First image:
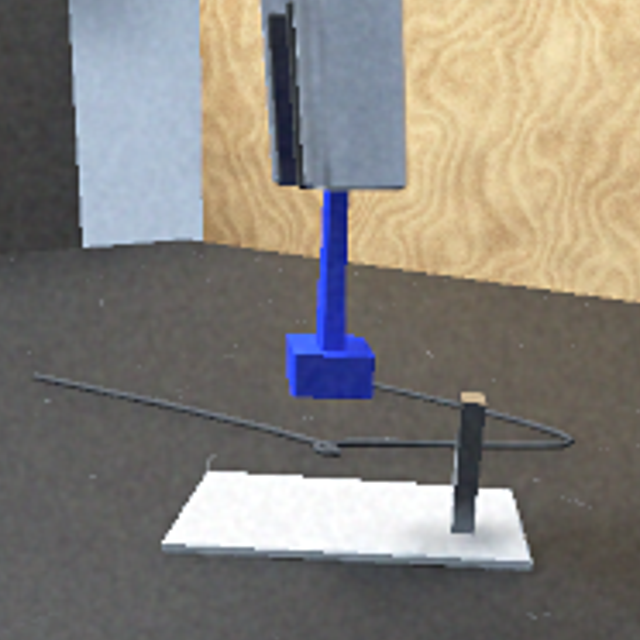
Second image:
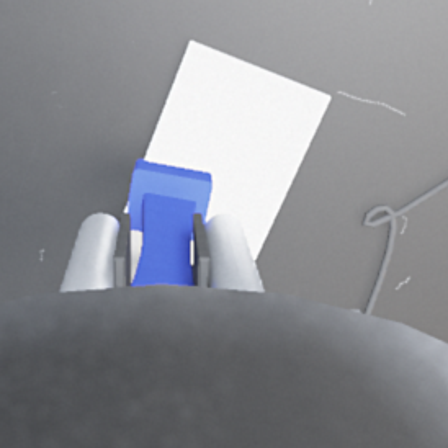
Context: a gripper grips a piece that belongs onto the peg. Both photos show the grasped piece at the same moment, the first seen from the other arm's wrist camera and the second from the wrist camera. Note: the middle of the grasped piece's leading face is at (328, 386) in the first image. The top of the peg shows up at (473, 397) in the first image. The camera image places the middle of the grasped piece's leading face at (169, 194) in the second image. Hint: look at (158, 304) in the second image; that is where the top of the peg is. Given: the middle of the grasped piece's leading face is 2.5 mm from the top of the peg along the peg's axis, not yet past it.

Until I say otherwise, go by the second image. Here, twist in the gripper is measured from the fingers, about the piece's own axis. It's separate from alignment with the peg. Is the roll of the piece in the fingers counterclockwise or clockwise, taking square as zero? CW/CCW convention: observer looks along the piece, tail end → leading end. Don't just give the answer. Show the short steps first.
Across its leading end, its midline runs from (131, 187) to (207, 201)
Square in the fingers, that would run from (131, 194) to (207, 195)
So it's rolled about 10° clockwise
=> Clockwise
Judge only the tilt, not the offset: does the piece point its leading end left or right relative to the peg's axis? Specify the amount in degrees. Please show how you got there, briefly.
Leading end at (169, 194)
50 mm back along its center line: (163, 274)
If it were straight, that would be at (163, 274)
The difference has a component of 0.0 px right
At about 5.0 px/mm, that's 0.0 / 5.0 = 0.0 mm
Its tail end leans asin(0.0 / 50) = 0° that way
=> 0 deg
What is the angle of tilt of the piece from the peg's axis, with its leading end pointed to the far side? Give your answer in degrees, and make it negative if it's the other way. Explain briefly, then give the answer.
If it were straight, the piece would be seen about 19° from end-on
It's seen about 19° from end-on
Its tail end leans 19 - 19 = 0°
=> 0
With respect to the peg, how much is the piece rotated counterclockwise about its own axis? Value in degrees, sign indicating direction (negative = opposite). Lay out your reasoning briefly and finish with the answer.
Across its leading end, its midline runs from (131, 187) to (207, 201)
Matched to the peg, that would run from (133, 181) to (205, 208)
So it's rolled about 11° counterclockwise
=> 11
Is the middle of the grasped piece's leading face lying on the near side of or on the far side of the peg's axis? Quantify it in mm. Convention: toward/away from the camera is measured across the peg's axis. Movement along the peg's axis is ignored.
Near side, 32.6 mm
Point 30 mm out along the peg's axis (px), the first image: (485, 262)
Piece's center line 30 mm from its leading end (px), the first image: (334, 239)
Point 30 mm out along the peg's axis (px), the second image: (154, 359)
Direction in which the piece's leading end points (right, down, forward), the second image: [0.03, -0.40, 0.92]
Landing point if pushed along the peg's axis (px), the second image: (169, 191)
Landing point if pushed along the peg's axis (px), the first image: (328, 397)
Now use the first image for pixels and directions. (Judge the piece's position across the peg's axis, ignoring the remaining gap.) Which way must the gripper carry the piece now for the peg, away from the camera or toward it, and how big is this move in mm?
Away from the camera, 9.1 mm.
